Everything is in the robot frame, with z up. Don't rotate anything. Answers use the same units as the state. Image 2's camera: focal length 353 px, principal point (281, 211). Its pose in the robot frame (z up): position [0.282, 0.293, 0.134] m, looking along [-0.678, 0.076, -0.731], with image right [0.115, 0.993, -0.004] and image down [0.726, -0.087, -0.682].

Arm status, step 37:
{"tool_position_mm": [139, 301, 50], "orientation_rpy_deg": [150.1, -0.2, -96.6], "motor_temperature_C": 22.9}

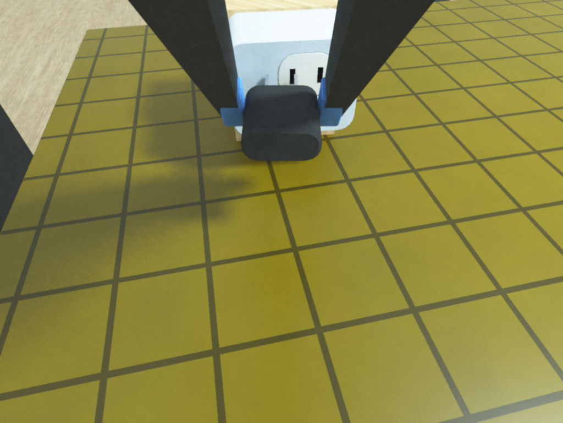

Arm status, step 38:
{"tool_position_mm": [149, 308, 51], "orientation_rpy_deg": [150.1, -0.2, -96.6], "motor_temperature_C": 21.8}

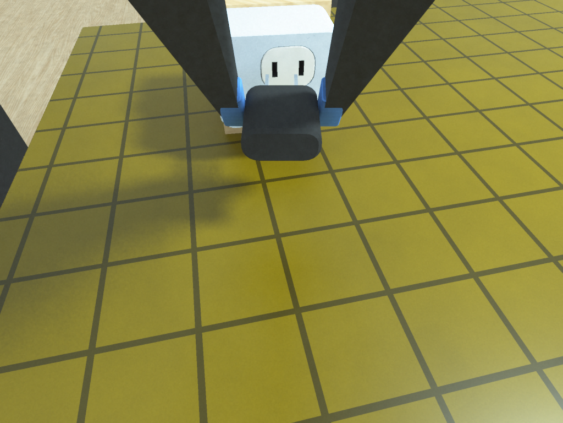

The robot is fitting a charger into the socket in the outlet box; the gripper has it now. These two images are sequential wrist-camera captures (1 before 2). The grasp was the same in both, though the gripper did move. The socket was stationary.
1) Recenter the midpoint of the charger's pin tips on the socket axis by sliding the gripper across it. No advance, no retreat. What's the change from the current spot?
[0, 4, 0]
